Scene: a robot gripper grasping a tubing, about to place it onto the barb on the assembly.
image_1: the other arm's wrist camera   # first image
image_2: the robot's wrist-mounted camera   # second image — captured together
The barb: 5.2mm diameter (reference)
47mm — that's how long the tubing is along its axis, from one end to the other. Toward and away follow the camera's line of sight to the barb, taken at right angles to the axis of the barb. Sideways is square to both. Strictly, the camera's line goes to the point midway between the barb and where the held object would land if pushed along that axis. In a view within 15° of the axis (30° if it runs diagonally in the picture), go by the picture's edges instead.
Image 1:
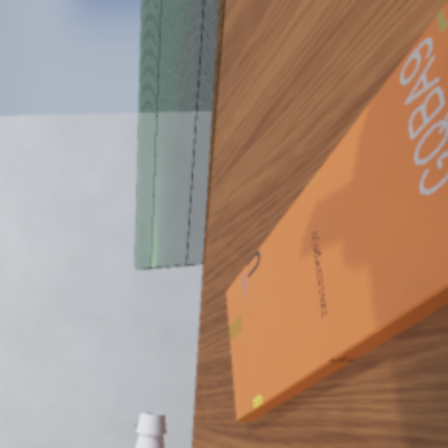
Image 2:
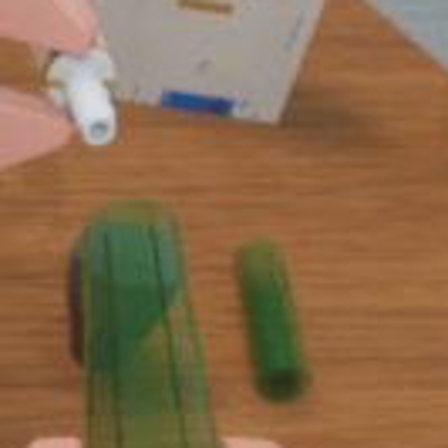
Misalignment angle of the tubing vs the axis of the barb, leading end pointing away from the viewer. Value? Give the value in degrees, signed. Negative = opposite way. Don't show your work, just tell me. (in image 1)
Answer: 11

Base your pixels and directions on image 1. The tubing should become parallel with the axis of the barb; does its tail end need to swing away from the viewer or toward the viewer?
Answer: away

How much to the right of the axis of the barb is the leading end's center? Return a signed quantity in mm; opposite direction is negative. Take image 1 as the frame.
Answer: 0.7

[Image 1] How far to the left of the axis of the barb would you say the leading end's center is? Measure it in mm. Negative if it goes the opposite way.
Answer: -0.7

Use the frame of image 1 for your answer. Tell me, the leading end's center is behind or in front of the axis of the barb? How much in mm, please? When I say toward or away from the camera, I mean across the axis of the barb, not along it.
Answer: in front, 0.9 mm

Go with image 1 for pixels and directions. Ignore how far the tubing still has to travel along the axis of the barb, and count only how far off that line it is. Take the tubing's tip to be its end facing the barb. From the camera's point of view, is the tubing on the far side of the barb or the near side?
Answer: The near side
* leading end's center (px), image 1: (168, 266)
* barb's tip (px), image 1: (152, 413)
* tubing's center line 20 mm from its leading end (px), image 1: (176, 118)
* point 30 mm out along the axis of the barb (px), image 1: (166, 229)
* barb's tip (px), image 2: (99, 131)
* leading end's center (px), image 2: (130, 238)
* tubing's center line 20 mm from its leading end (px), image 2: (140, 336)
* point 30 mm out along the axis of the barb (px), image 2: (151, 265)
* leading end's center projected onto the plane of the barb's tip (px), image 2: (90, 133)
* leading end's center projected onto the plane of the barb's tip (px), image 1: (156, 414)

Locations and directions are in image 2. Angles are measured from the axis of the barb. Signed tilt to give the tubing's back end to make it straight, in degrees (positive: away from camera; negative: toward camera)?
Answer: +9°

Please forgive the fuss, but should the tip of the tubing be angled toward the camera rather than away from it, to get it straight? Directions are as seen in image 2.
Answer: Yes
